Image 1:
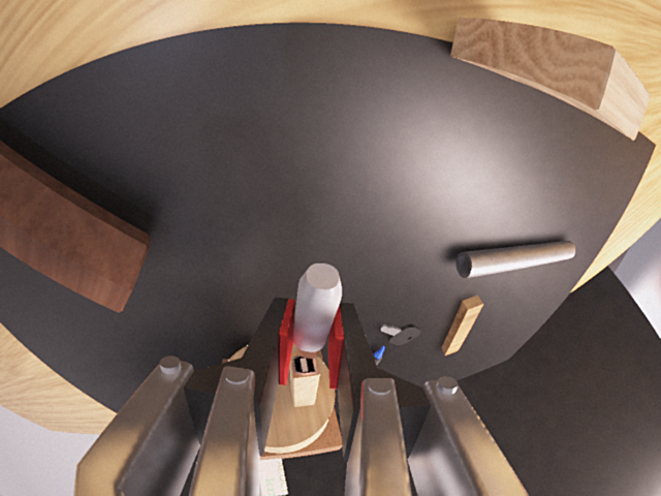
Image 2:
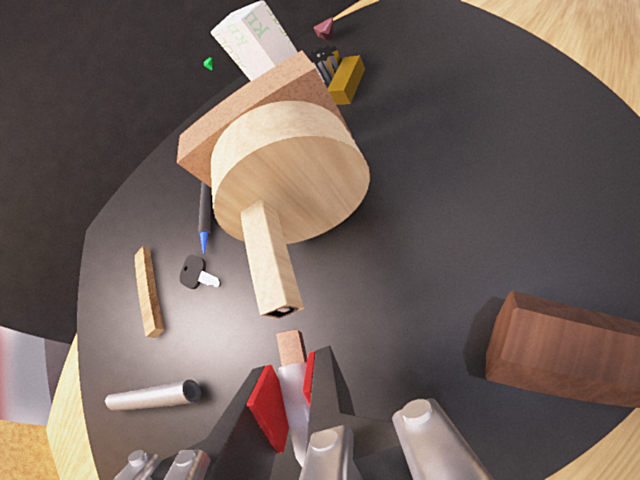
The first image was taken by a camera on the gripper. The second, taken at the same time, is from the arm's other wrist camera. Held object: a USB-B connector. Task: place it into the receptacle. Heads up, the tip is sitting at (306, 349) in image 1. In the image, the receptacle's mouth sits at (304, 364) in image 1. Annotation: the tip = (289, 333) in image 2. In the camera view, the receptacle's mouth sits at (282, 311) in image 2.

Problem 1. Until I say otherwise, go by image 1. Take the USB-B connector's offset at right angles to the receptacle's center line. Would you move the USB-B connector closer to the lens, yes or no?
Yes
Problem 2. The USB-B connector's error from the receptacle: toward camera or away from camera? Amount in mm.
Away from camera, 3.7 mm.
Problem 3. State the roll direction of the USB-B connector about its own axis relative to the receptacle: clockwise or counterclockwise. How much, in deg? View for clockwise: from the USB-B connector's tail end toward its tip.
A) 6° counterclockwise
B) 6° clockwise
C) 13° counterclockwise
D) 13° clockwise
D
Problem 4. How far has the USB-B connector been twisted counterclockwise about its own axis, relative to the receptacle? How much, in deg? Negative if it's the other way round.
-13
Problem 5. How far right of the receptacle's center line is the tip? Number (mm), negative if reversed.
0.5
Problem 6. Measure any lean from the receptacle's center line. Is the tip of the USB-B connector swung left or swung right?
It's swung left.
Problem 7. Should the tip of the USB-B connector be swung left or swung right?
It should be swung right.
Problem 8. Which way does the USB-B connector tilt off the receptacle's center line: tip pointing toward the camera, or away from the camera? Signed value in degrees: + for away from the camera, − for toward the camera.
4
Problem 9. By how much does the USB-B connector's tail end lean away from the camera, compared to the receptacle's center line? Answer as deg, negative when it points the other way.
-4
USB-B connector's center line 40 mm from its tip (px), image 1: (318, 295)
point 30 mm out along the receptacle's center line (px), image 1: (306, 327)
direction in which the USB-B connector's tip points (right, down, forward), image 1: [-0.16, 0.69, 0.70]
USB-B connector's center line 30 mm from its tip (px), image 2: (307, 417)
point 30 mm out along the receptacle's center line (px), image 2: (307, 396)
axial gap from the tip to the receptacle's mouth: 7.1 mm
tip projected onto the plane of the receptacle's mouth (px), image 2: (284, 314)
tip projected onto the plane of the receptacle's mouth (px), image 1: (305, 356)
